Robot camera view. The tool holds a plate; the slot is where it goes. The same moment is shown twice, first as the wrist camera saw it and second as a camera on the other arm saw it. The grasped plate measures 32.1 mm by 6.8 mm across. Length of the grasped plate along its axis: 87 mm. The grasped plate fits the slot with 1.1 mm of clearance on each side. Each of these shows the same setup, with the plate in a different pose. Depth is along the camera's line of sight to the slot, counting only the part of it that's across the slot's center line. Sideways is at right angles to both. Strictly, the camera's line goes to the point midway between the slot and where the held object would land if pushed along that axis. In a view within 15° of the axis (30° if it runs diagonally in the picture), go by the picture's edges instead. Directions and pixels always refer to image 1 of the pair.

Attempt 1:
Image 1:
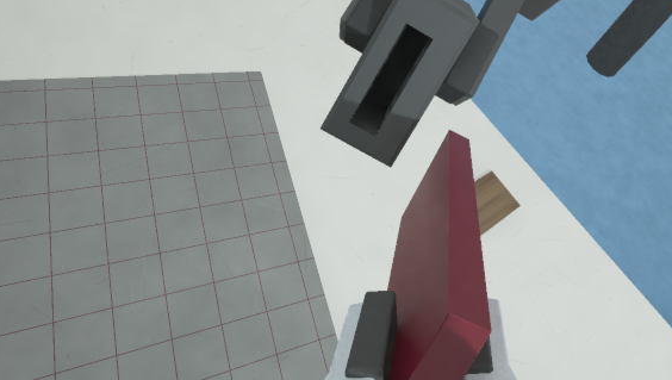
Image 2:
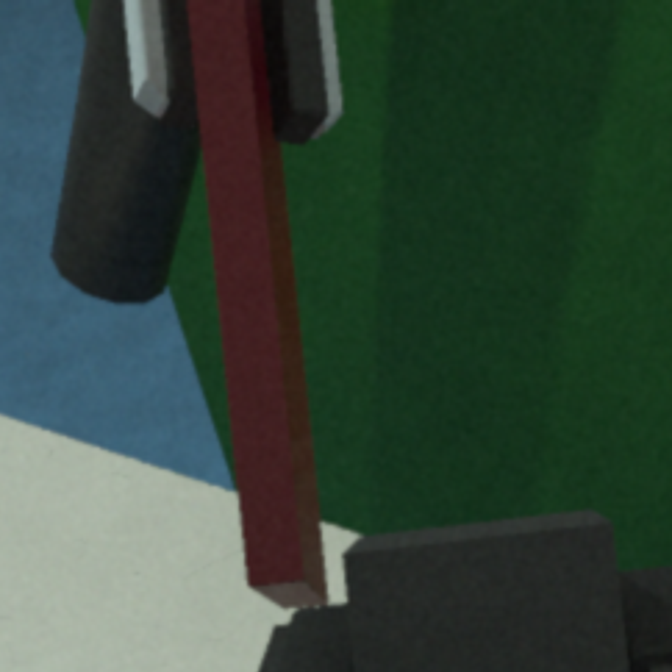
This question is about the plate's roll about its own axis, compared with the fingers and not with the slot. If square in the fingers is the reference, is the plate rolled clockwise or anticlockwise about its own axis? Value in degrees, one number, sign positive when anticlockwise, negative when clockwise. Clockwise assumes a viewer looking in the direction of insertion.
-29
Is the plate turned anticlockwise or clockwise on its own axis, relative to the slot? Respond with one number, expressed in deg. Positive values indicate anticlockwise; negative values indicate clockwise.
3
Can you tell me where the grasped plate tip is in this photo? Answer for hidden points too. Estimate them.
x=434, y=178
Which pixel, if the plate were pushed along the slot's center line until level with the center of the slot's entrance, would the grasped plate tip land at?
x=434, y=178

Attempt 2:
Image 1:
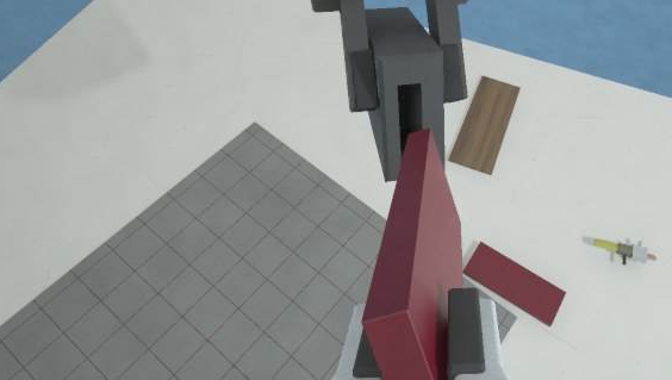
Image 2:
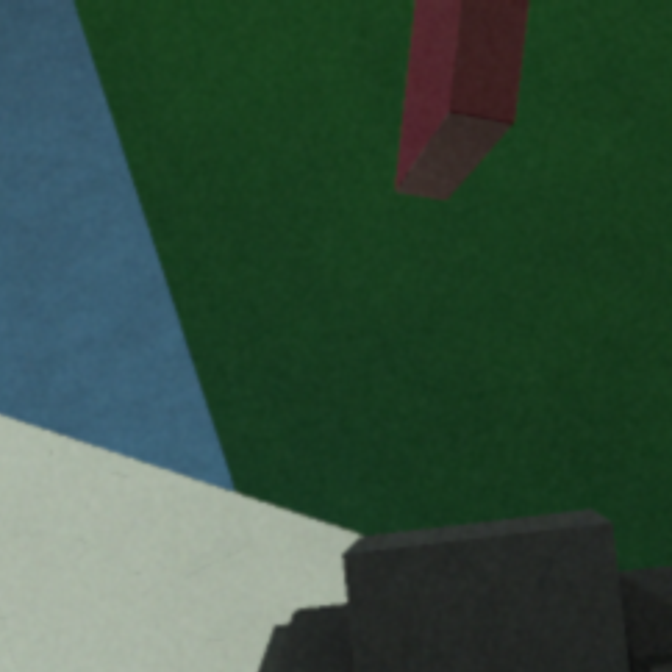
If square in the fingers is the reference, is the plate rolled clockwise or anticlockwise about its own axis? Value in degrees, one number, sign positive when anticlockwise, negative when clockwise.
15
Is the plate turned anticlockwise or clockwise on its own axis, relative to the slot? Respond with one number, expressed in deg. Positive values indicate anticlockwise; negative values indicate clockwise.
15
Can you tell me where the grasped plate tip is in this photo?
x=435, y=178
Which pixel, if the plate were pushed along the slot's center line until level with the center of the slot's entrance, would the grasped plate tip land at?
x=410, y=120

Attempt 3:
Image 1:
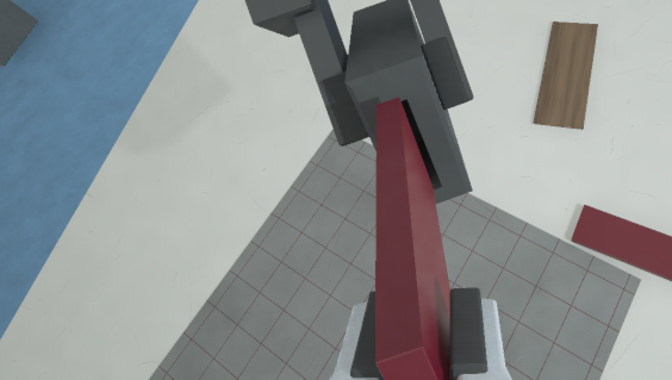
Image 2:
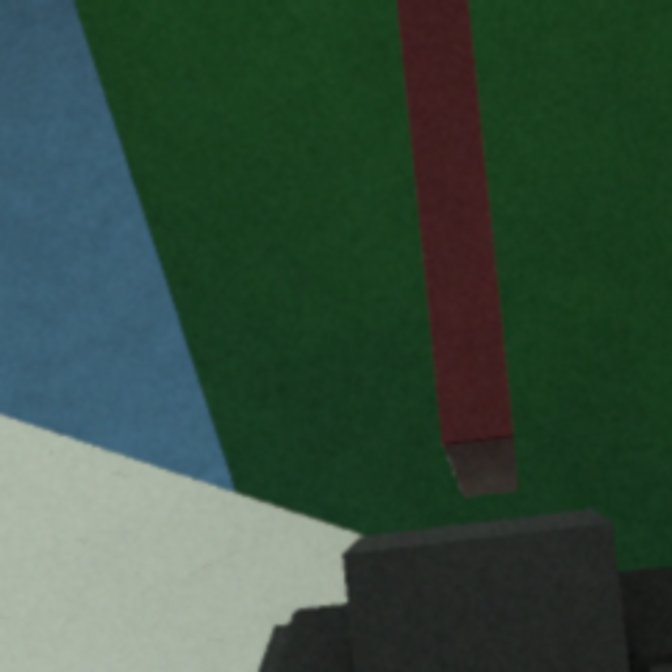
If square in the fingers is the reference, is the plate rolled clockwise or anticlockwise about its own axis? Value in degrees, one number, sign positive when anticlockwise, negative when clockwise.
15
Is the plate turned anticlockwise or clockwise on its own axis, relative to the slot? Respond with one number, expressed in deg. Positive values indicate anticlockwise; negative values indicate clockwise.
-2
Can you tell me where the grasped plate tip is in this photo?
x=405, y=146
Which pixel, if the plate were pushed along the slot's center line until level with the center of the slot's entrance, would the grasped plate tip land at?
x=404, y=133

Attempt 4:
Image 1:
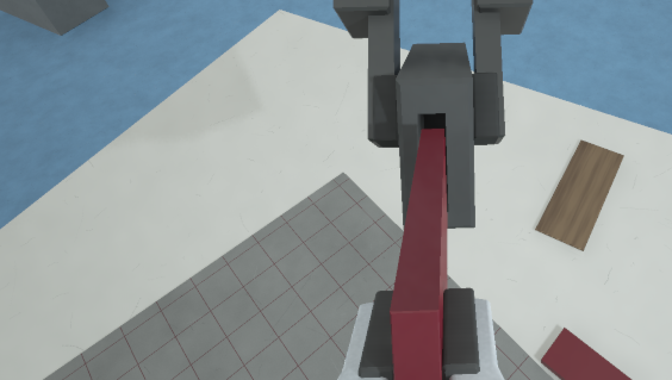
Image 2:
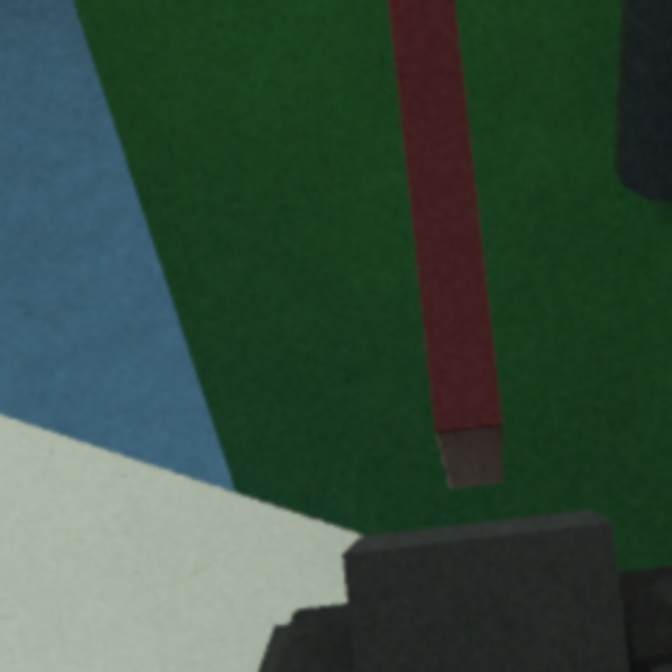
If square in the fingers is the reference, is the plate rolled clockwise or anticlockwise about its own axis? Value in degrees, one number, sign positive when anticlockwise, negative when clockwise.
0
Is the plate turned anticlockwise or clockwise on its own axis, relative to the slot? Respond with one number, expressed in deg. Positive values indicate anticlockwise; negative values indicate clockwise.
0
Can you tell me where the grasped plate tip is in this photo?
x=434, y=179
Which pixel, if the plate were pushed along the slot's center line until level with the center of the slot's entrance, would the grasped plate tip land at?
x=435, y=165

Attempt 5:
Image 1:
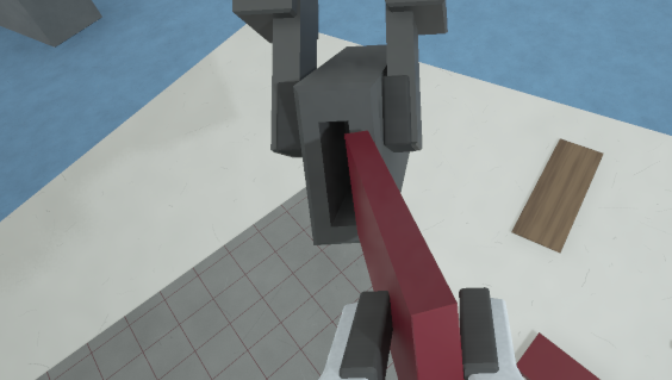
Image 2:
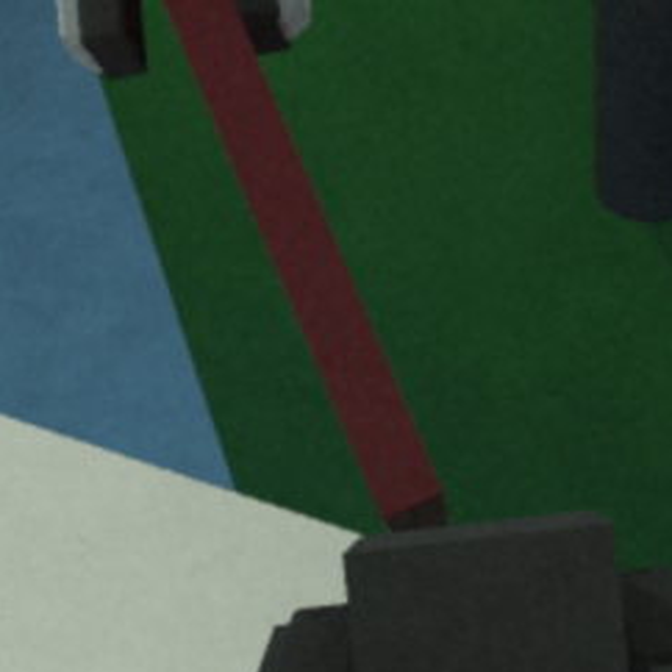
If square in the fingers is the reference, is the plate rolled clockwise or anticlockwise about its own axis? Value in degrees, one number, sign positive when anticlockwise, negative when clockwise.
3
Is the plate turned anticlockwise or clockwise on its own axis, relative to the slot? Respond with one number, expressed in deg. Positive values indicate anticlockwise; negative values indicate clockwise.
1
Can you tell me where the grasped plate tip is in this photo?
x=362, y=182
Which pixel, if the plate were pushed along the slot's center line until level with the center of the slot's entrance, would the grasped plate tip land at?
x=364, y=177

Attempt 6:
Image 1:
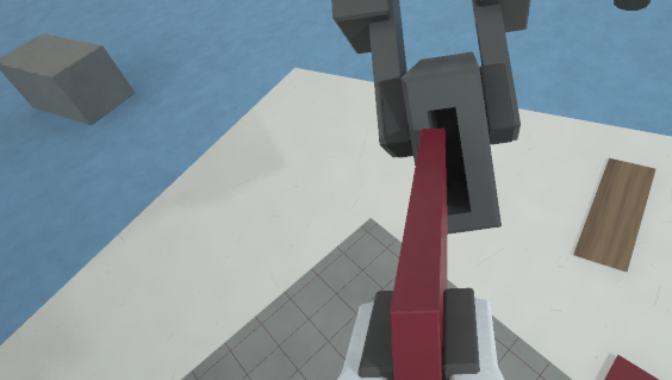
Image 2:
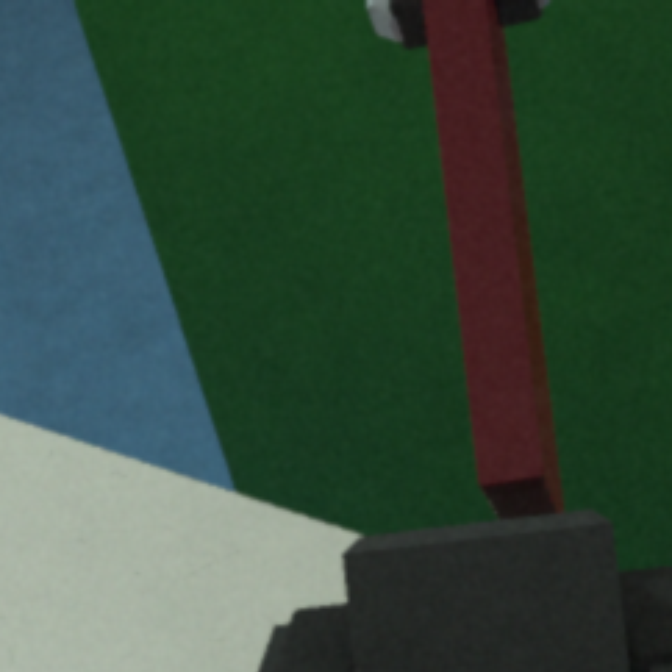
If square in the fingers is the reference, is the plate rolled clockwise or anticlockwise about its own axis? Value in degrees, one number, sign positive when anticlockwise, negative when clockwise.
0
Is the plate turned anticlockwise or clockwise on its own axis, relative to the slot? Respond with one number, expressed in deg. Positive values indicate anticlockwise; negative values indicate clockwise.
-7
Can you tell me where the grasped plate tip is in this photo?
x=435, y=178
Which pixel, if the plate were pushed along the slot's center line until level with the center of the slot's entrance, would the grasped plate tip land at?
x=435, y=174
